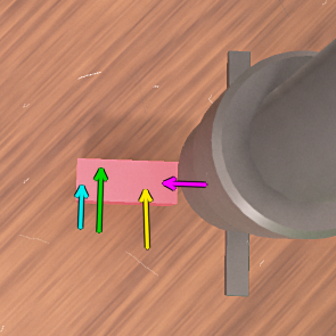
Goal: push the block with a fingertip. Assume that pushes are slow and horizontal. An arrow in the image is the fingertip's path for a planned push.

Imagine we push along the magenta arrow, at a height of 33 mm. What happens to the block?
It slides along with almost no turn.
